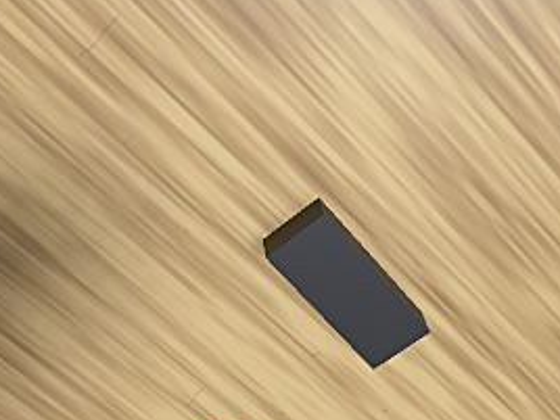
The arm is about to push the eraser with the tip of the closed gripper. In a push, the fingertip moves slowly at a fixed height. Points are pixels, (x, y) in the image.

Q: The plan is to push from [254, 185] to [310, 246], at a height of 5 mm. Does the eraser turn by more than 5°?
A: No.
